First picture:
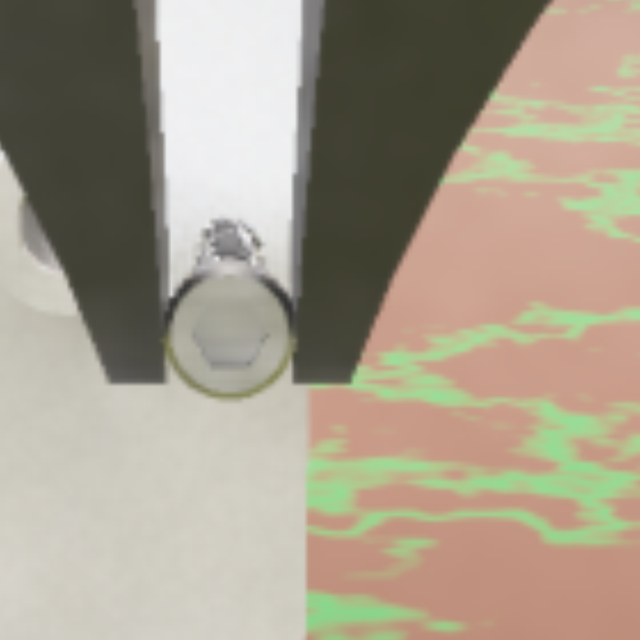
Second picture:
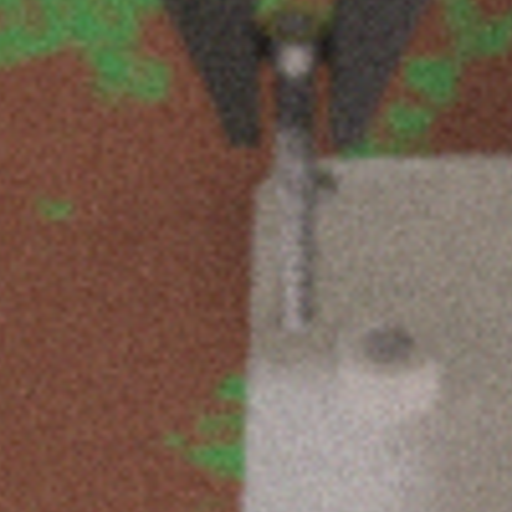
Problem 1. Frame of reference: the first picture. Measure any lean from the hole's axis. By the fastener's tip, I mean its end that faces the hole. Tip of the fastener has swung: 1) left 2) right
2
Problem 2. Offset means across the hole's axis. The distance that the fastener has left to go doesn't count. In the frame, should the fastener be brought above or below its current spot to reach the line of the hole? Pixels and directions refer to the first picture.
Above
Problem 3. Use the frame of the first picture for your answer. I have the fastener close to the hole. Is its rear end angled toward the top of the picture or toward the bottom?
Top
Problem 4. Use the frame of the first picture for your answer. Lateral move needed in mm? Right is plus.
-7 mm
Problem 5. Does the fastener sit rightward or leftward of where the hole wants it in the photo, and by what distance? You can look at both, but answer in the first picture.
Rightward, 7 mm
